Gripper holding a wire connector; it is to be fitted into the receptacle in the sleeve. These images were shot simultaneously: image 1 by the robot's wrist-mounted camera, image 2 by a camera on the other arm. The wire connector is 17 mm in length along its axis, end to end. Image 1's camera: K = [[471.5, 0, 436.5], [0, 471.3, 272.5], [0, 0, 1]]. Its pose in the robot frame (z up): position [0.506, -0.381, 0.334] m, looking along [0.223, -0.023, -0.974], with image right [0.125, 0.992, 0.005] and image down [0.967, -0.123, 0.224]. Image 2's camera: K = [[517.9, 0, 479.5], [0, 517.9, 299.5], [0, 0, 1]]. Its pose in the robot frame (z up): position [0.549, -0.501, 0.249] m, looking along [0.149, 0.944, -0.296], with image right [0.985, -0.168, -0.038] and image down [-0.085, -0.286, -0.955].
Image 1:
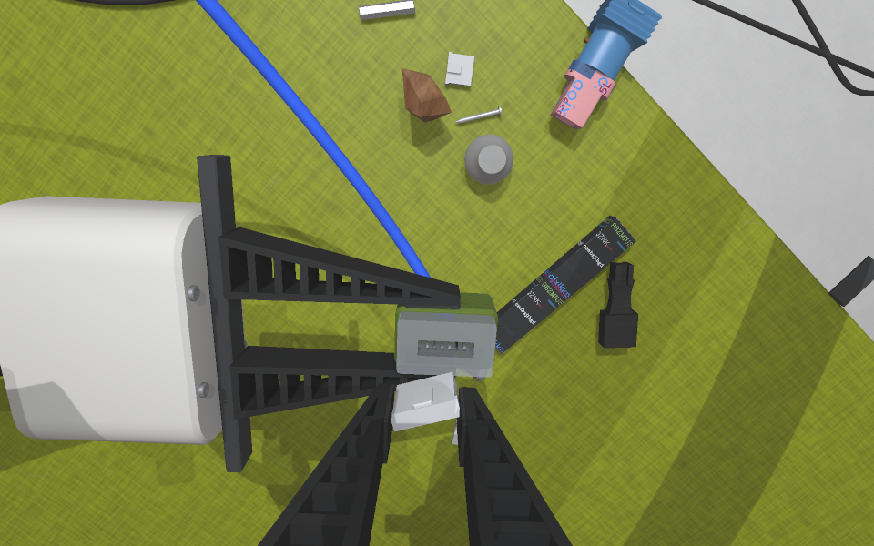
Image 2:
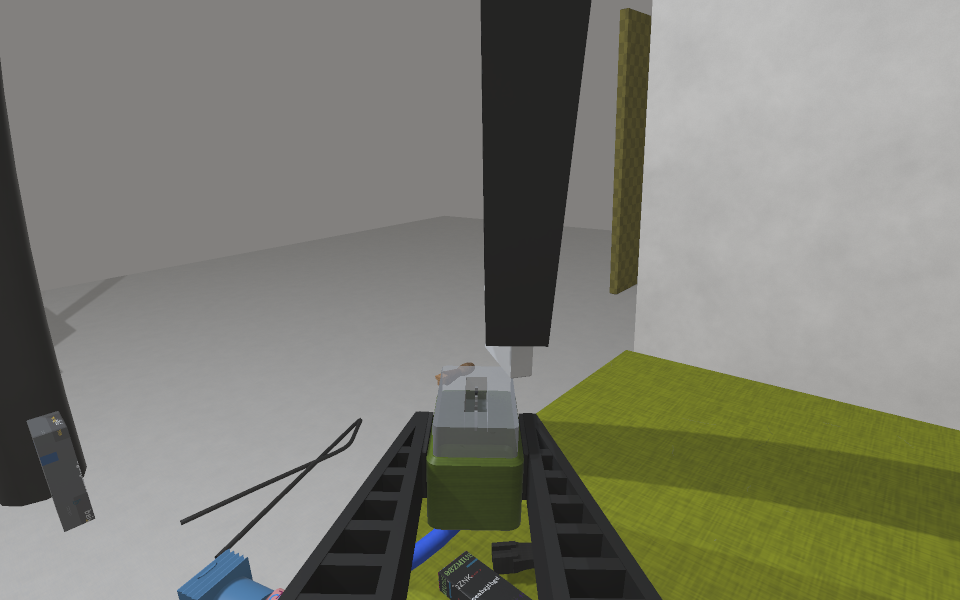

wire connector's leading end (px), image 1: (426, 384)
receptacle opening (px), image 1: (445, 349)
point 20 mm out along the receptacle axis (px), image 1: (447, 379)
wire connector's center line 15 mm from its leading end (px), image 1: (425, 411)
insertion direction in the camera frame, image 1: [0.00, -0.28, 0.96]
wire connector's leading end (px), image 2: (506, 361)
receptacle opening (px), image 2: (476, 393)
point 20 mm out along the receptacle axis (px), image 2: (477, 318)
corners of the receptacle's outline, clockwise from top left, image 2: (466, 376), (487, 377), (488, 412), (464, 411)
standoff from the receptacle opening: 11.4 mm
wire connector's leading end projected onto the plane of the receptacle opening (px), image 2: (505, 405)
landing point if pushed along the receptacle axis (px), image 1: (427, 367)
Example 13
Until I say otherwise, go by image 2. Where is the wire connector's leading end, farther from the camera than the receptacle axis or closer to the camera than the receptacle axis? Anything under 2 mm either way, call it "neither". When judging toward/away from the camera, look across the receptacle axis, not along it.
closer
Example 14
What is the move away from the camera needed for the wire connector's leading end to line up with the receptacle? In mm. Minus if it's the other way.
5.5
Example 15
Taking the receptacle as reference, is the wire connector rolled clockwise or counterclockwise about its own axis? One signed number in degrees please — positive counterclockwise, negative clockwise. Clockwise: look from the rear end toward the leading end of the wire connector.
17.4
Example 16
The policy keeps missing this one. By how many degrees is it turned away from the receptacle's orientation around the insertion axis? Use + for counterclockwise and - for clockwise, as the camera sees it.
17.4°
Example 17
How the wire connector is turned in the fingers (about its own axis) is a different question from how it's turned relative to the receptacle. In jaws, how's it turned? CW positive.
-17.4°
